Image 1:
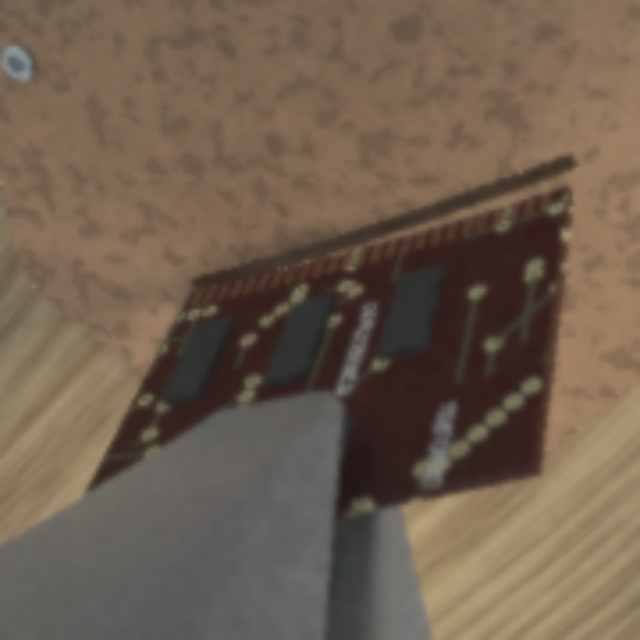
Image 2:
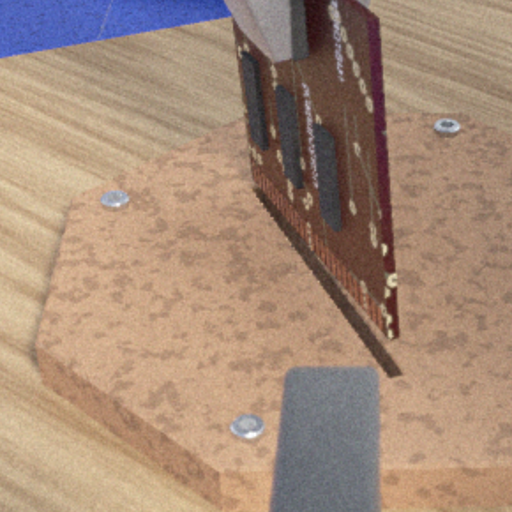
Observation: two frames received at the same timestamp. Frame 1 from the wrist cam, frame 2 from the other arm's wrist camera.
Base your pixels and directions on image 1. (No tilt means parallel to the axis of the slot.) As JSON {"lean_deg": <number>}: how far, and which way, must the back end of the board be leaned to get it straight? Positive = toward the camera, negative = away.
{"lean_deg": 5}
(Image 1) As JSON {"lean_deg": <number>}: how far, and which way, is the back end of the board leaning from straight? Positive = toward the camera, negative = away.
{"lean_deg": -5}
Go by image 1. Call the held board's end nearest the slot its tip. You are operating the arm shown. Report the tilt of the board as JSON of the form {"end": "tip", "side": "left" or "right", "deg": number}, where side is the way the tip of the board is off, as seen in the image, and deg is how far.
{"end": "tip", "side": "right", "deg": 2}
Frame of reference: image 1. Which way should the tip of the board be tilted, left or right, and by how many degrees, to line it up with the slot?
Left, 2 degrees
